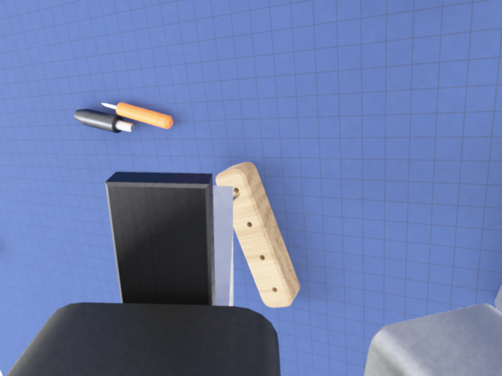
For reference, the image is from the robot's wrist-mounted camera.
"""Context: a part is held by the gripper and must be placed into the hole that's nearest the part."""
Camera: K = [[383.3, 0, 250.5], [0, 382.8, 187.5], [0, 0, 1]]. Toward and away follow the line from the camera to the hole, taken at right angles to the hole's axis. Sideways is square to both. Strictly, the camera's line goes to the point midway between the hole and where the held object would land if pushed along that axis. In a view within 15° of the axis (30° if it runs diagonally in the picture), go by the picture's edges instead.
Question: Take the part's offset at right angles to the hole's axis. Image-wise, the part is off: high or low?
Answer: Low
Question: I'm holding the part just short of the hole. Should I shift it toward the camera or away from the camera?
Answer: I should shift it away from the camera.
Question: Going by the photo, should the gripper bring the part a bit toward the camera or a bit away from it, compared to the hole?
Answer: A bit away from the camera, 2.2 mm.
